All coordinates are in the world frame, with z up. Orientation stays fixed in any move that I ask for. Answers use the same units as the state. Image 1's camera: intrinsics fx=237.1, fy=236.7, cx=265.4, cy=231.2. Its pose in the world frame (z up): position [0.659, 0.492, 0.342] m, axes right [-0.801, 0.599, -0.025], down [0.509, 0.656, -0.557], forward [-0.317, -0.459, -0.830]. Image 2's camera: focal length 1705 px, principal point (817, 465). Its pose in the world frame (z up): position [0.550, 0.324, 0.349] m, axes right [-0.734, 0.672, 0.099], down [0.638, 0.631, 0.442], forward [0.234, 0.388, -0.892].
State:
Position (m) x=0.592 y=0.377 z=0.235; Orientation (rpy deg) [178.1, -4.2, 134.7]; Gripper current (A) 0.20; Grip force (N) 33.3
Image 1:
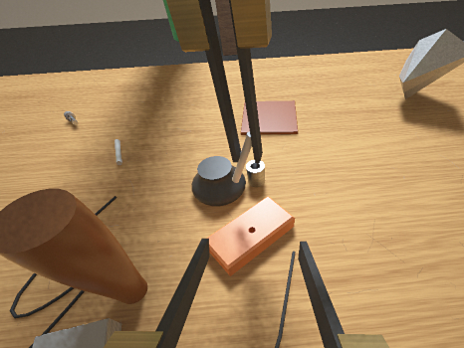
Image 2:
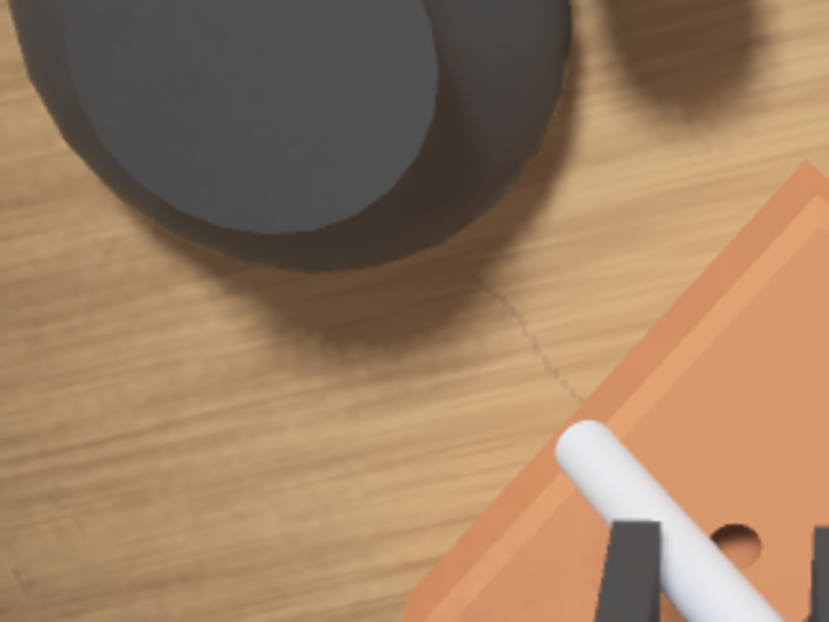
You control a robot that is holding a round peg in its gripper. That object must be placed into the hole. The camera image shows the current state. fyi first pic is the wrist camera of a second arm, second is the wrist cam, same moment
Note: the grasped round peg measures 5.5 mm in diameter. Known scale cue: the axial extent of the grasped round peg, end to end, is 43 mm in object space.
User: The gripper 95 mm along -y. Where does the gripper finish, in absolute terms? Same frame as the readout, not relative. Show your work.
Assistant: Now at x=0.592 y=0.377 z=0.235
Move by x=0.000 y=-0.095 z=0.000
x: 0.592 + 0.000 = 0.592
y: 0.377 - 0.095 = 0.282
z: 0.235 + 0.000 = 0.235
=> x=0.592 y=0.282 z=0.235
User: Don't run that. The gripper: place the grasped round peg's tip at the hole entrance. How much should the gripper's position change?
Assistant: x=0.007 y=0.029 z=-0.028
